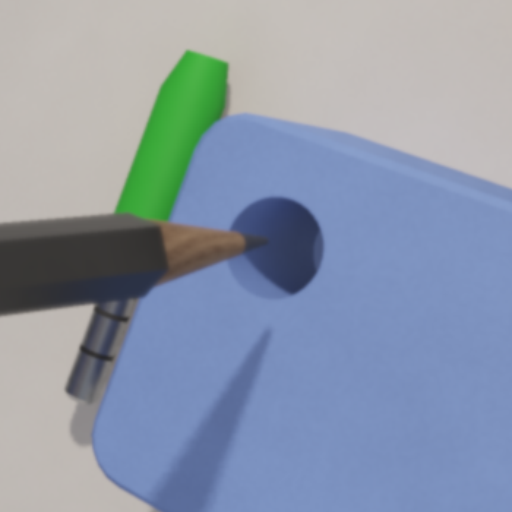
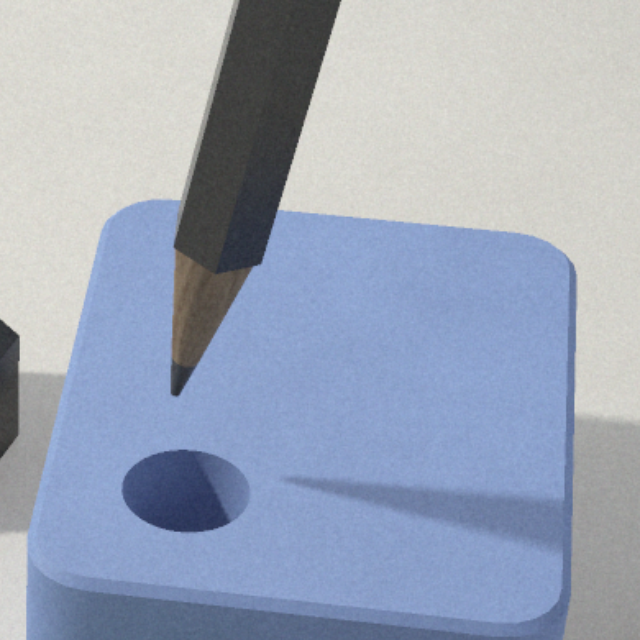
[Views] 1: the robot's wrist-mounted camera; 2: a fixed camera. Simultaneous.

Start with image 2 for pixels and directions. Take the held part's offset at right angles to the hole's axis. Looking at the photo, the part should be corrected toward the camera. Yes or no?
Yes
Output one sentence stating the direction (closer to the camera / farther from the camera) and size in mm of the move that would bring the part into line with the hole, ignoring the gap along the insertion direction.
Move it 3.7 mm closer to the camera.
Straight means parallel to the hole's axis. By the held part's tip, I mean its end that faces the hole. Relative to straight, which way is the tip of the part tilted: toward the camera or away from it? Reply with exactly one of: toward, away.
away
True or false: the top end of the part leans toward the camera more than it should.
True
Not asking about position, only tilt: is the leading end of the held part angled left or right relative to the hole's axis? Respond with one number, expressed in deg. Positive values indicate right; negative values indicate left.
-9
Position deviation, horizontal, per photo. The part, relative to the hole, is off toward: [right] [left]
Left
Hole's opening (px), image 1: [273, 248]
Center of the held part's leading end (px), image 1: [265, 240]
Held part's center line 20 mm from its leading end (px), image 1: [165, 251]
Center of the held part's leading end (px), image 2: [175, 393]
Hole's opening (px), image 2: [186, 490]
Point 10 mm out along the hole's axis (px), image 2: [189, 422]
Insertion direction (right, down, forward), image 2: [-0.01, 0.76, 0.64]
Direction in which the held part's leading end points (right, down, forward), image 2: [-0.14, 0.63, 0.77]
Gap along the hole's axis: 11.2 mm
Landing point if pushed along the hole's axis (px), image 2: [171, 469]
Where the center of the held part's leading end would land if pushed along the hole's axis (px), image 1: [301, 243]
